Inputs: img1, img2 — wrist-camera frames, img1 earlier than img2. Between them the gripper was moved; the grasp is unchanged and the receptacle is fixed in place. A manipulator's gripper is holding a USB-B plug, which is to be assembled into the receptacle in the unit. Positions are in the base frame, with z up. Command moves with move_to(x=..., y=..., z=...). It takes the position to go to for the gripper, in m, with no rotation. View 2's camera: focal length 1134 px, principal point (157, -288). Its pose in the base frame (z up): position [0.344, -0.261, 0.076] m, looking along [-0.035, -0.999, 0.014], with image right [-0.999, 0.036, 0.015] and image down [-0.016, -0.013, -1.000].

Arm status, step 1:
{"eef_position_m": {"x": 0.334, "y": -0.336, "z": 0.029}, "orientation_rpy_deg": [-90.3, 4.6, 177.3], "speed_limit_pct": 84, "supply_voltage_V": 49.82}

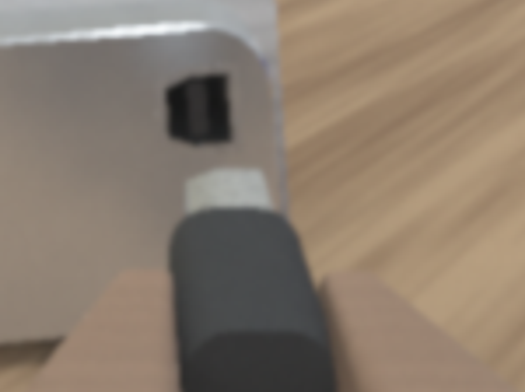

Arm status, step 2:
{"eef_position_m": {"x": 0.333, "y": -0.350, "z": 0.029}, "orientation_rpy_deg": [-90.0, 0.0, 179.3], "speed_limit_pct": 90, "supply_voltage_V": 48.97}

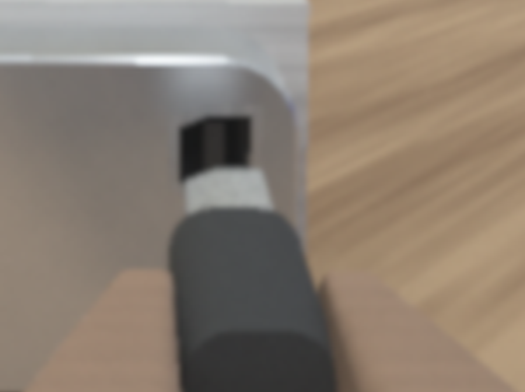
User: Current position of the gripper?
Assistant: {"x": 0.333, "y": -0.350, "z": 0.029}

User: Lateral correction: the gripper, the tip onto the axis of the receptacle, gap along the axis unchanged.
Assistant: move_to(x=0.333, y=-0.350, z=0.029)
